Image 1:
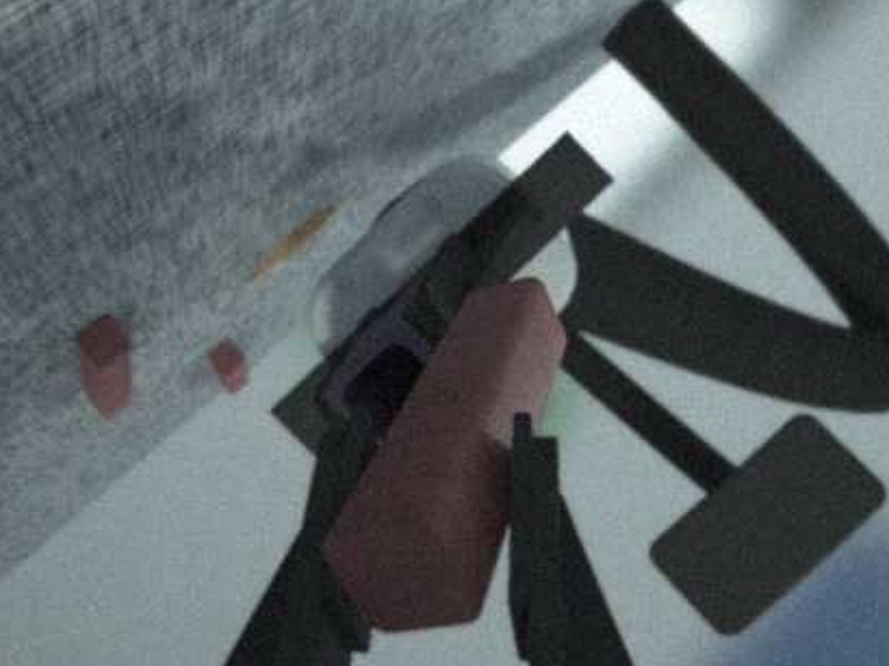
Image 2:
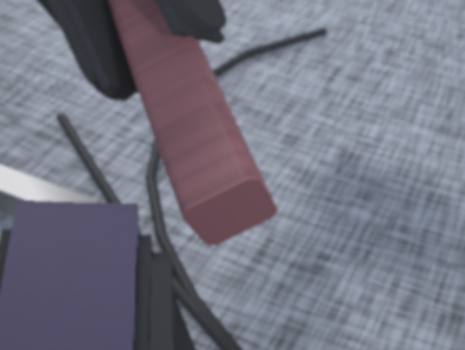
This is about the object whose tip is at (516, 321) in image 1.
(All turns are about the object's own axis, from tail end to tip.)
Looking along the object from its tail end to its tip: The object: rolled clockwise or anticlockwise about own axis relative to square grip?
Anticlockwise
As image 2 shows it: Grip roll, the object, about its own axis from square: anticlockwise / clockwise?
Clockwise
